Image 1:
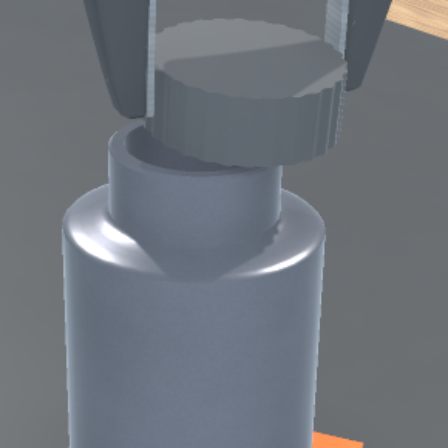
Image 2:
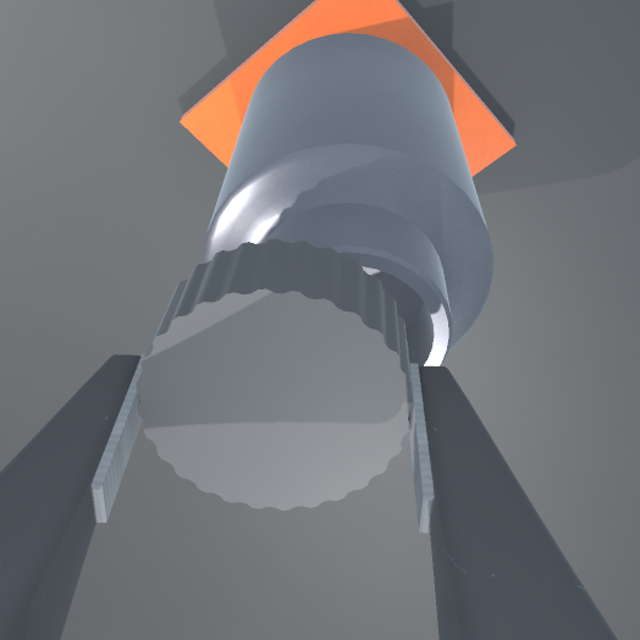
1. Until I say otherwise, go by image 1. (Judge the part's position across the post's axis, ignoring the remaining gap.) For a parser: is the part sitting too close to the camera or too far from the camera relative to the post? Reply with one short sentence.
It is too far from the camera.
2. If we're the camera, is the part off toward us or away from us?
away from us
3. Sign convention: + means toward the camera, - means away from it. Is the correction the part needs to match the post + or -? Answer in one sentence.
The correction is +.
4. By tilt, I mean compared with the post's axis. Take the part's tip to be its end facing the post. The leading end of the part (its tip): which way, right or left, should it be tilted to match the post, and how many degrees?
Right, 2.7°
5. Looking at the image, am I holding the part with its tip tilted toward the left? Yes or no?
Yes
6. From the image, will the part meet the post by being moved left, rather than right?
Yes
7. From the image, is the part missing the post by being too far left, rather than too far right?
No
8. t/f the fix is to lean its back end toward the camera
false
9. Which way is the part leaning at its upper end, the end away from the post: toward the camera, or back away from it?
Toward the camera
